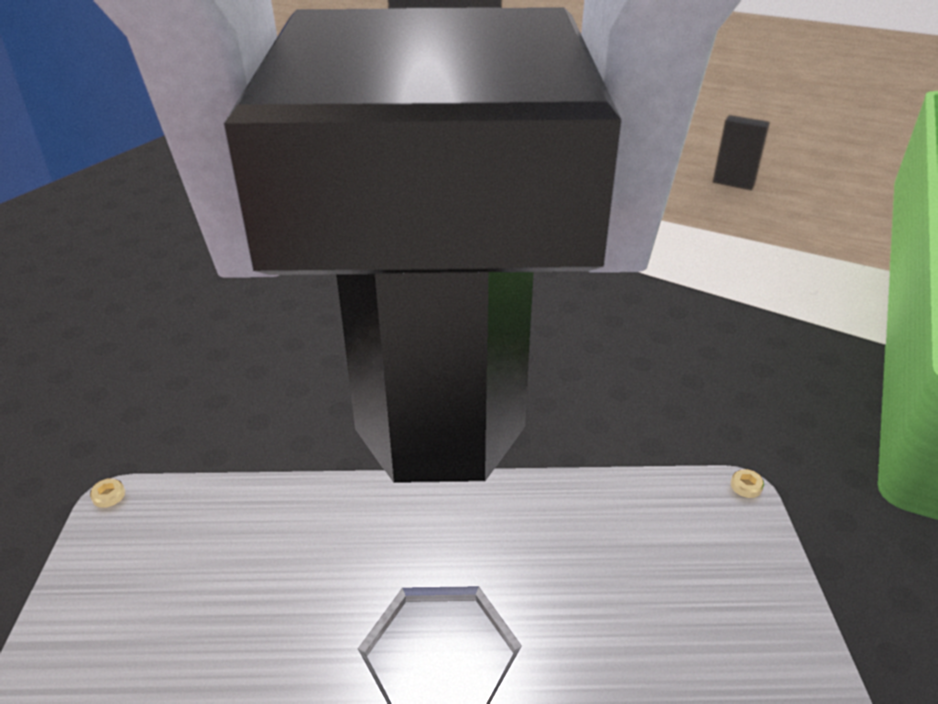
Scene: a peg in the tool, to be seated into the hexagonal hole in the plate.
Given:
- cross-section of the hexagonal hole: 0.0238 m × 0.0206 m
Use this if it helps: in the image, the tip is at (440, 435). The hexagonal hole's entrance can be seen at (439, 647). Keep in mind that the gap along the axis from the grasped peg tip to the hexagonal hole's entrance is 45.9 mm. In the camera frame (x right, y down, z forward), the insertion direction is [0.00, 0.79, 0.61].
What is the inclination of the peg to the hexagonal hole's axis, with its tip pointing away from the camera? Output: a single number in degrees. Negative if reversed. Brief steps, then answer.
Tip at (440, 435)
30 mm back along its center line: (433, 212)
If it were straight, that would be at (433, 212)
The difference has a component of 0.0 px farther from the camera
At about 4.73 px/mm, that's 0.0 / 4.73 = 0.0 mm
Its rear end leans asin(0.0 / 30) = 0° that way
Final answer: 0
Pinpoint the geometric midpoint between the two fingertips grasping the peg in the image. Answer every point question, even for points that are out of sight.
(434, 227)
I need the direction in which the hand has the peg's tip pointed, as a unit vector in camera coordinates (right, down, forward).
[0.00, 0.79, 0.61]
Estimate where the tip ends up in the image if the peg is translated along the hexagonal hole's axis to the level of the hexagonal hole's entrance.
(447, 648)
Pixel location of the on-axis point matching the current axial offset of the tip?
(431, 434)
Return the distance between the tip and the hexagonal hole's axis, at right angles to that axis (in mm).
1.1 mm
